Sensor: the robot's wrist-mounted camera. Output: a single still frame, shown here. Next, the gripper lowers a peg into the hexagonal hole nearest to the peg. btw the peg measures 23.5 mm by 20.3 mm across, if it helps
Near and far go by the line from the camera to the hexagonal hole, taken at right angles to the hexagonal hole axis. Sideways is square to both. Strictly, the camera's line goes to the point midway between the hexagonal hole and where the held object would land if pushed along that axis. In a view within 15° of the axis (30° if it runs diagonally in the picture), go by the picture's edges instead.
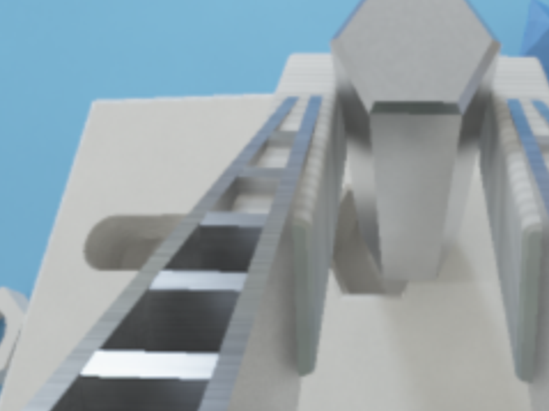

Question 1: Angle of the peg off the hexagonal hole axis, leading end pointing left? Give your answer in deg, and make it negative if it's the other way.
6
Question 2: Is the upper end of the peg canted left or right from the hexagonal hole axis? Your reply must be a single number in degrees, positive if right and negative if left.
6
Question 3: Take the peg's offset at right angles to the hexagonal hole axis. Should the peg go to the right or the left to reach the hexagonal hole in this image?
The left
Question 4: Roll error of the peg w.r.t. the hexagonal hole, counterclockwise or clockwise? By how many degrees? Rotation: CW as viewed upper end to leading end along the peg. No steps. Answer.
0 degrees
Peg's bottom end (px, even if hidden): (409, 232)
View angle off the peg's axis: 15 degrees
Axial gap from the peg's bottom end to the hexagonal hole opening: 3 mm
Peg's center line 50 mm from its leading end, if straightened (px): (382, 155)
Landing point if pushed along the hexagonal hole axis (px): (410, 236)
